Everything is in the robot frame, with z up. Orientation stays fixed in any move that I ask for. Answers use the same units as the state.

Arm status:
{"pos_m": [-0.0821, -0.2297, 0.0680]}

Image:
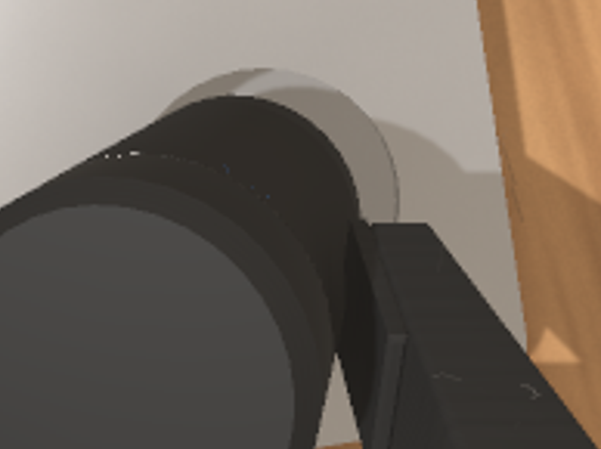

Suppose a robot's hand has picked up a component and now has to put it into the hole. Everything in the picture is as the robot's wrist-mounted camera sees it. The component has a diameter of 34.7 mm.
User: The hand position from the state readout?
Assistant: [-0.0821, -0.2297, 0.0680]
